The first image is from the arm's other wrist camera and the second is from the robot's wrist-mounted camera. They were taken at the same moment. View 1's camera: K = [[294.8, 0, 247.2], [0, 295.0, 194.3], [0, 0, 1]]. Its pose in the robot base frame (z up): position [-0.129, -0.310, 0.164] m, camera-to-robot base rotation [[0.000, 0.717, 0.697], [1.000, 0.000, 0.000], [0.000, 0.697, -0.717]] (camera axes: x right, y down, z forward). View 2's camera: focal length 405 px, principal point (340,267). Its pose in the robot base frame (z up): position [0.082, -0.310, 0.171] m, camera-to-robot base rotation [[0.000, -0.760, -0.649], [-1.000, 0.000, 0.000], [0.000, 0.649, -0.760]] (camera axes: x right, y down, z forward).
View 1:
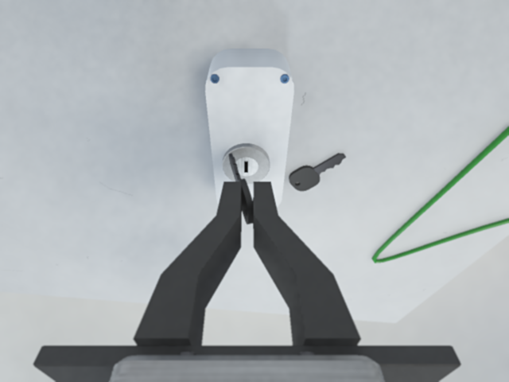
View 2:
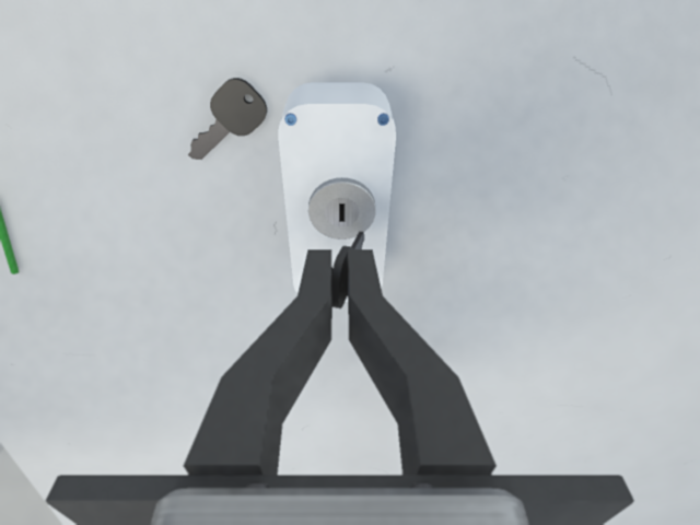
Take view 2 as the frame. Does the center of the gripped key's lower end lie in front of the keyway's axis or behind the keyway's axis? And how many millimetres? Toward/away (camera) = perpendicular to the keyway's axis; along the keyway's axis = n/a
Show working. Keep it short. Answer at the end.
View 2: leading end at (362,237), keyway at (342,212)
View 1: leading end at (230,154), keyway at (246,166)
Let g be the gap along the axis, d the offset away from view 2's camera, and s the offset to the right in view 2
s ≈ 8.6 mm
In view 2 it looks 11.0 mm out along the axis: 0.54 g + 0.84 d - 0.04 s = 11.0
In view 1 it looks -6.9 mm out along the axis: 0.63 g - 0.78 d + 0.05 s = -6.9
Solving: g = 2.8 mm, d = 11.7 mm
=> behind, 11.7 mm

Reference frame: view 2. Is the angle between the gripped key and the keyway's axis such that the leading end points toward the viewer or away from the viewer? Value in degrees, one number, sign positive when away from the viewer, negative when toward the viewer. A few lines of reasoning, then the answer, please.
Leading end at (362,237)
30 mm back along its center line: (345,271)
If it were straight, that would be at (365,283)
The difference has a component of 10.2 px toward the viewer
At about 1.92 px/mm, that's 10.2 / 1.92 = 5.3 mm
Its tail end leans asin(5.3 / 30) = 10° that way, so its leading end points away from the viewer
=> 10

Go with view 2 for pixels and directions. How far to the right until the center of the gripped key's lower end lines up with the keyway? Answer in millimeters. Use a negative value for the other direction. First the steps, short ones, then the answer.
Leading end at (362,237), keyway at (342,212)
Gap along the axis ≈ 2.8 mm
Pushed straight in, it lands at (362,233)
Its miss has a component of 19.4 px to the right
Scale that way ≈ 2.26 px/mm
Offset = 19.4 / 2.26 = 8.6 mm
=> -8.6

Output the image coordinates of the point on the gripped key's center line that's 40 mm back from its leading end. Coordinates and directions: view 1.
(248,210)

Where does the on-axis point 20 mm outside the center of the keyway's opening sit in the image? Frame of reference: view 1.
(246,189)

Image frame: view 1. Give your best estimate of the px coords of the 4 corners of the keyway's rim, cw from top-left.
(244,160), (248,160), (248,172), (244,172)

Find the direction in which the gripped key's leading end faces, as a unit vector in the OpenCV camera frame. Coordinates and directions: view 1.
[-0.26, -0.78, 0.57]

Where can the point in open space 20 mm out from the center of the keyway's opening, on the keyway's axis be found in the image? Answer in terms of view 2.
(342,240)

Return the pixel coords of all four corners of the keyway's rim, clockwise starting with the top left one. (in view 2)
(339,203), (345,203), (344,221), (339,221)

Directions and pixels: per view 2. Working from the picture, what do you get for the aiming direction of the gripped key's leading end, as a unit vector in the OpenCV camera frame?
[0.26, -0.49, 0.83]

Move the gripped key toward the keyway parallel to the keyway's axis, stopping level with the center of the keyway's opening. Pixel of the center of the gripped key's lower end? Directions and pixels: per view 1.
(230,152)
